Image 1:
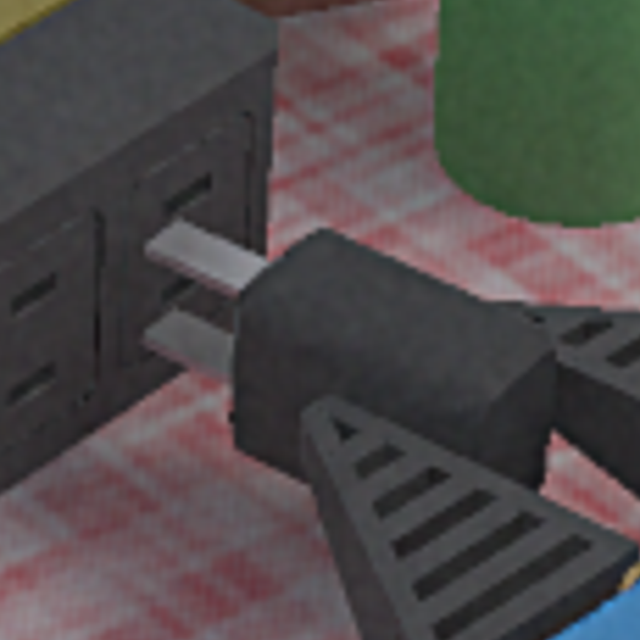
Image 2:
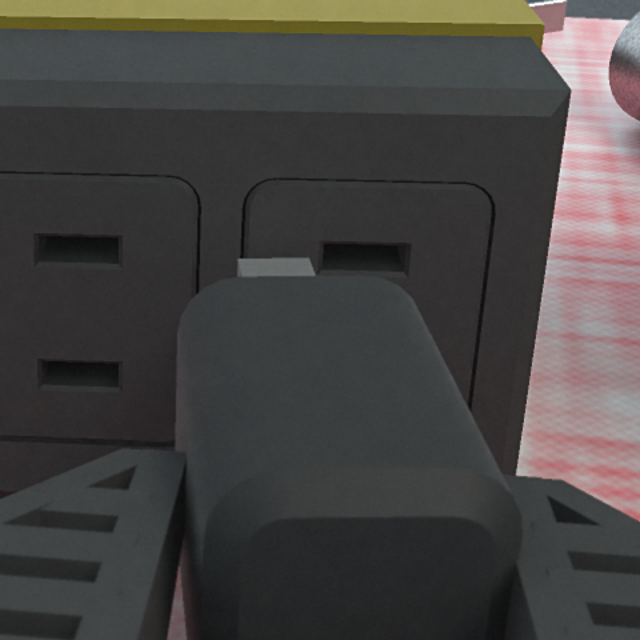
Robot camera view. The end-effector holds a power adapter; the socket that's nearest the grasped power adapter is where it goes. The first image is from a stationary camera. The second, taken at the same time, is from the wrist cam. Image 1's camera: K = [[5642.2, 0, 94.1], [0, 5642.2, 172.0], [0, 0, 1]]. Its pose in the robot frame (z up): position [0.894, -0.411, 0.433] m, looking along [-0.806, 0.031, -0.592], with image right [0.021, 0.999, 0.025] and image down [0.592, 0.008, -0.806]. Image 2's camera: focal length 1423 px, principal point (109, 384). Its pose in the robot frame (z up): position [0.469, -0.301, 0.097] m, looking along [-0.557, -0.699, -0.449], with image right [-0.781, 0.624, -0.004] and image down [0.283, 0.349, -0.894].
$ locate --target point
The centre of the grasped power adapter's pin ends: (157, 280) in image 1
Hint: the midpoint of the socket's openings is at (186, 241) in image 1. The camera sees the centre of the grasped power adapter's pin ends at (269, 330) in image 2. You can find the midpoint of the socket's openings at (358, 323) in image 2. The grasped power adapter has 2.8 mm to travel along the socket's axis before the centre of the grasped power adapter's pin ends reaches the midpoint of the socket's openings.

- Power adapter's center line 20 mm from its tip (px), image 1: (300, 348)
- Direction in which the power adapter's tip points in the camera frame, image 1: [-0.80, -0.37, 0.47]
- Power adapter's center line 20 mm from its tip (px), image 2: (297, 436)
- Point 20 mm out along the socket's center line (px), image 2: (376, 427)
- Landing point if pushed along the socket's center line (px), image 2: (268, 317)
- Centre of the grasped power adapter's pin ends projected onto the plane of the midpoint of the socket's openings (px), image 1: (138, 270)
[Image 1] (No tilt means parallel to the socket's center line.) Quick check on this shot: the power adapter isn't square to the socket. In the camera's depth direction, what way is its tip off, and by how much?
Toward the camera, 3.8°
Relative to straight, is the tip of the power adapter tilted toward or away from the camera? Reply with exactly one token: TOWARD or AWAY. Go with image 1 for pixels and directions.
TOWARD
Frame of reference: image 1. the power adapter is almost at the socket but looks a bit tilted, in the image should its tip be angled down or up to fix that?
its tip should be angled up.
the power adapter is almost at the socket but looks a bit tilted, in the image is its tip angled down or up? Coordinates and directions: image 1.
its tip is angled down.
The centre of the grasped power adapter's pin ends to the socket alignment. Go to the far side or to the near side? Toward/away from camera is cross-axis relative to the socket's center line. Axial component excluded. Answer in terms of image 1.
Far side
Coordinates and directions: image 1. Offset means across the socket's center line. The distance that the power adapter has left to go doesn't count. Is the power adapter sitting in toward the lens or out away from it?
in
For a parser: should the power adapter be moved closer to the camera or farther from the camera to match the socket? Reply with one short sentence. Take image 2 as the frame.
It should be moved farther from the camera.
